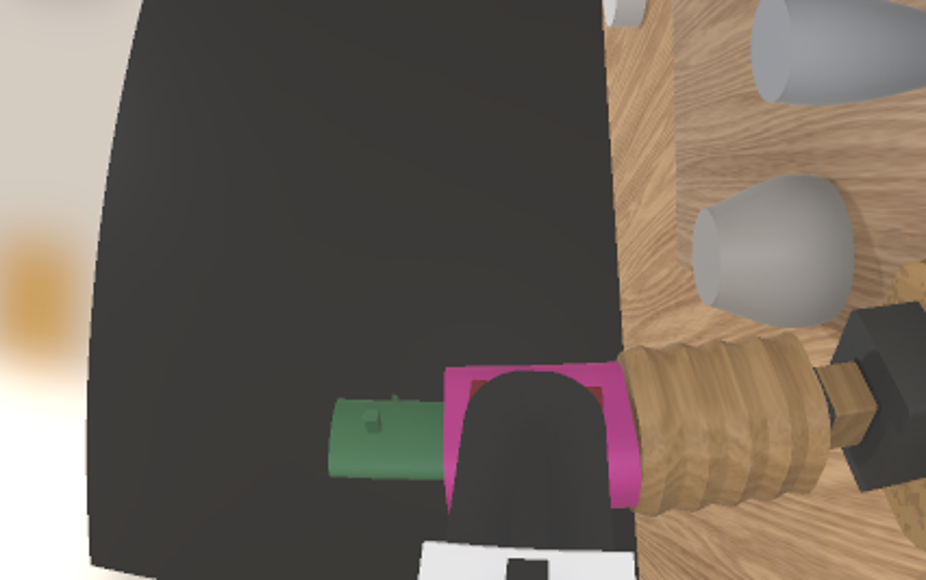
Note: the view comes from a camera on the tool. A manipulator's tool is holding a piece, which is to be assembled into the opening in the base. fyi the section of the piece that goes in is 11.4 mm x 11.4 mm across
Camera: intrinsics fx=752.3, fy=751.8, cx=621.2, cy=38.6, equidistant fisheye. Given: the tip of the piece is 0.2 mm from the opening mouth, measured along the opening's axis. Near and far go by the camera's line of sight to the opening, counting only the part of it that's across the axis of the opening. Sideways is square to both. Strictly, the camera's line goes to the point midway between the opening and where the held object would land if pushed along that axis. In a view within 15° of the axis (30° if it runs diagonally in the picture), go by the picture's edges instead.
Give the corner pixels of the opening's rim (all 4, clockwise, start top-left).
(856, 357), (881, 407), (860, 446), (838, 398)

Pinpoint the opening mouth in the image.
(858, 402)

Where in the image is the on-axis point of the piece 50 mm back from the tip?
(573, 436)

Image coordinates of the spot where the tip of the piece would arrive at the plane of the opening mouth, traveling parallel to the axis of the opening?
(858, 402)

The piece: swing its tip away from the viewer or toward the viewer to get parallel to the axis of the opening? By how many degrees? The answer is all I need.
Away, 1°

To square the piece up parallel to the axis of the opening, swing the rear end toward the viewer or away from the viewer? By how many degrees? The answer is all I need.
Toward, 1°

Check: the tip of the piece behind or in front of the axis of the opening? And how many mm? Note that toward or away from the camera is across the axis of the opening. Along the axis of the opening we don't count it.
0.0 mm

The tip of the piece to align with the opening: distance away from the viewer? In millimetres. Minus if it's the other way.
0.0

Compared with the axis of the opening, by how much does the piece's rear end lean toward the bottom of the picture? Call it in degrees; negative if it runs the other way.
0

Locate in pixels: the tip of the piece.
(857, 402)

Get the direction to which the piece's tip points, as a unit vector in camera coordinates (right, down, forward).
[0.98, 0.01, 0.17]

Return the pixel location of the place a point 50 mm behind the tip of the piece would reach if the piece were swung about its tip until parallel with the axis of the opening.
(573, 434)
